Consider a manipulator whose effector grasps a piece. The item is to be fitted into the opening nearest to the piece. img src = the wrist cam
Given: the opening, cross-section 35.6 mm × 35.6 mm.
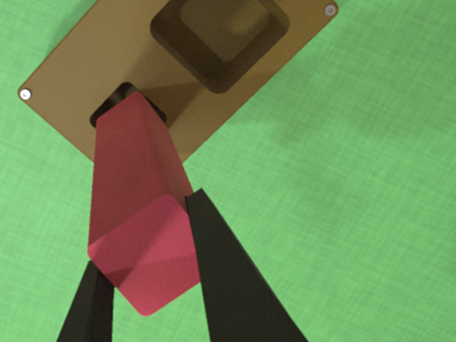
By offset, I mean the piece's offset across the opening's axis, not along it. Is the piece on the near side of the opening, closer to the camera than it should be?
No
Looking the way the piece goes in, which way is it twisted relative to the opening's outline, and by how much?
Clockwise, 11°
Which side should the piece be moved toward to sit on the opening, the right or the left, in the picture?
left
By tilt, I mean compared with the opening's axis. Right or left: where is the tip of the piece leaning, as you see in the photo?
left
